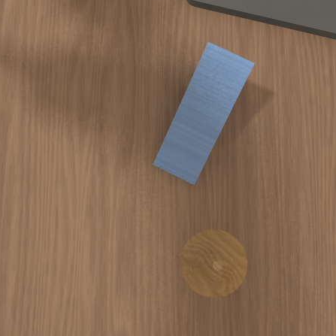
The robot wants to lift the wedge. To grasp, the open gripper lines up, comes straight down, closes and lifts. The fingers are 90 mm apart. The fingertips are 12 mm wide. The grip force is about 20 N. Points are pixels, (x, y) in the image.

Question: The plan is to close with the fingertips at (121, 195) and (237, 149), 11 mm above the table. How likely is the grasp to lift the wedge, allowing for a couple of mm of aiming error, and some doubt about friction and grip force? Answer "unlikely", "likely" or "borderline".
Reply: unlikely
